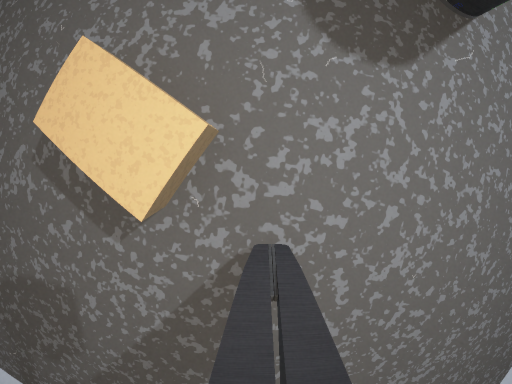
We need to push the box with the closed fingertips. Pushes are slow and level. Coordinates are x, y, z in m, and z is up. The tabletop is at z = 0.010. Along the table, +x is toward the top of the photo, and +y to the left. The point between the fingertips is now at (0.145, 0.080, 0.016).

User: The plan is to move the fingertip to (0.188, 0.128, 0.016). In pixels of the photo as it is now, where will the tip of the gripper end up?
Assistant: (175, 164)

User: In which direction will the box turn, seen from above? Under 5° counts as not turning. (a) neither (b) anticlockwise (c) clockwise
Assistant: a

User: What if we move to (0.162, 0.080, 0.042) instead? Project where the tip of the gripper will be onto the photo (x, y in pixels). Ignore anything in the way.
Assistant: (275, 229)
